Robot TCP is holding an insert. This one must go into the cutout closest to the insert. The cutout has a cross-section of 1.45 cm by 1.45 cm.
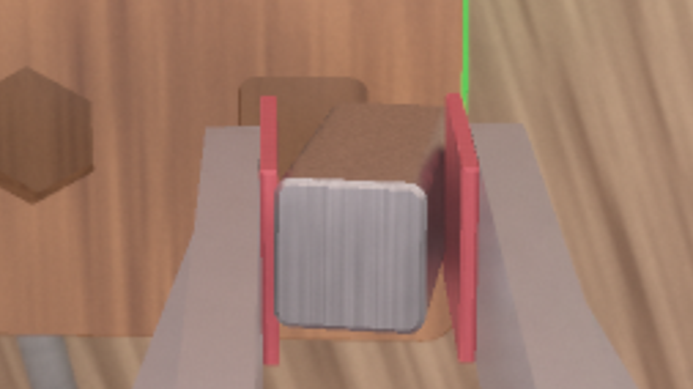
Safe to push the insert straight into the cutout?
Not yet. Swing the insert's rear end 7° to the right and 7° further from the camera, pivoting on its tip. Move the insert 10 mm to the left and 2 mm further from the camera. Then guide it straight in.
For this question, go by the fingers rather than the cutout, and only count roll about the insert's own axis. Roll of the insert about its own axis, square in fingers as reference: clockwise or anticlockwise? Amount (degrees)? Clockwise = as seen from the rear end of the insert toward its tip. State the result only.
Clockwise, 1°
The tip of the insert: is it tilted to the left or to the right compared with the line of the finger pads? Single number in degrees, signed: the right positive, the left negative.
10
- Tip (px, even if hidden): (392, 165)
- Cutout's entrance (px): (303, 138)
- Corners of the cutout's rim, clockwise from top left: (237, 76), (369, 77), (368, 200), (239, 199)
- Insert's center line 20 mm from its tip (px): (369, 214)
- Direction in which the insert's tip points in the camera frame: [0.16, -0.10, 0.98]
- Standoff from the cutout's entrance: 12 mm
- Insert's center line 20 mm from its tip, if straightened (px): (392, 242)
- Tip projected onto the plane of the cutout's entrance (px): (392, 125)
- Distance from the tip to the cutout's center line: 10 mm
